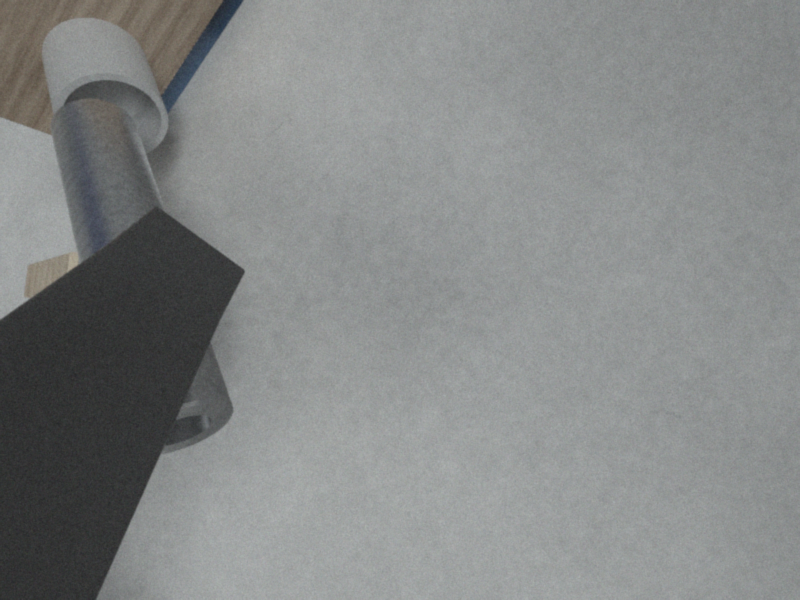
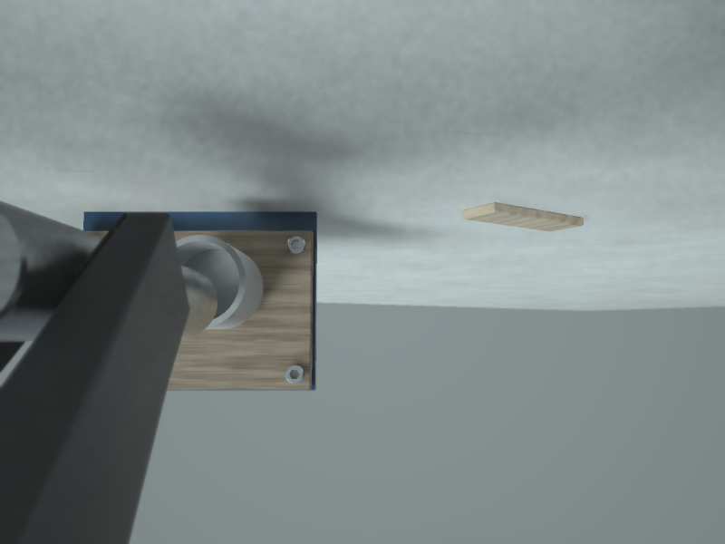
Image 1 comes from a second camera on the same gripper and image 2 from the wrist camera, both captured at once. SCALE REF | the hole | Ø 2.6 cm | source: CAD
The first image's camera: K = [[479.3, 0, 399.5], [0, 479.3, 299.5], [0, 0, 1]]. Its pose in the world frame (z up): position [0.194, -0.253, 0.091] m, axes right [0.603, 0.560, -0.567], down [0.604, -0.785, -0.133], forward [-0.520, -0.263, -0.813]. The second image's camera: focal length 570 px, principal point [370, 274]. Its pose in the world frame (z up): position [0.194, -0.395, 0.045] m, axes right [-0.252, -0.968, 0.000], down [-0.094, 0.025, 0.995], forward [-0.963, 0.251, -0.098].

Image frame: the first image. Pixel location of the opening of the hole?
[114, 120]

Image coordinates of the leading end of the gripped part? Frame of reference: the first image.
[95, 132]

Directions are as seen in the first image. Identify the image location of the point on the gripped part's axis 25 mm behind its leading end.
[113, 193]

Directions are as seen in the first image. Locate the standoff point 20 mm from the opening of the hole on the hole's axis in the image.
[127, 163]

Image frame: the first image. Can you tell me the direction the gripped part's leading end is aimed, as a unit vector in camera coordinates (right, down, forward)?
[-0.45, -0.78, 0.44]

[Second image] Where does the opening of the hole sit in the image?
[198, 281]

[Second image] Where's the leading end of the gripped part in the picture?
[182, 302]

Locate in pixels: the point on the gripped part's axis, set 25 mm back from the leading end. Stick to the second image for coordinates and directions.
[149, 297]

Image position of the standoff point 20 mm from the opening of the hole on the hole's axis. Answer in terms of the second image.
[177, 275]

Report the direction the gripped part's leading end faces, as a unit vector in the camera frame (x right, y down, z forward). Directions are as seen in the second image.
[0.01, 0.10, 0.99]

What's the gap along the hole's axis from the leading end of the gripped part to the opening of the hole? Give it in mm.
12 mm

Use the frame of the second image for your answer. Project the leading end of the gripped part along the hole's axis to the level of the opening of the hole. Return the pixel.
[195, 304]

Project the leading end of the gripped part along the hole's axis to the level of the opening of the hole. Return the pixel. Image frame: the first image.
[89, 106]

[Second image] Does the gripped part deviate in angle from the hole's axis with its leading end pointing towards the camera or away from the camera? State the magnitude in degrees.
1° towards

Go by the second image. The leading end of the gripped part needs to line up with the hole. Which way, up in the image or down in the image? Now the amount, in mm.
7 mm up

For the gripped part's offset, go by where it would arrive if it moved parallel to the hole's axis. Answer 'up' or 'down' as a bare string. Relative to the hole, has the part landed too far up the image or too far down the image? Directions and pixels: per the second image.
down

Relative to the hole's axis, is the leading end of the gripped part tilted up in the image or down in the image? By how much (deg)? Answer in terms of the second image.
0°

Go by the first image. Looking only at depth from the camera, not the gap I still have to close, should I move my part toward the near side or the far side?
Toward the far side.

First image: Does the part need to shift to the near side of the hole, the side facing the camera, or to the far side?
far
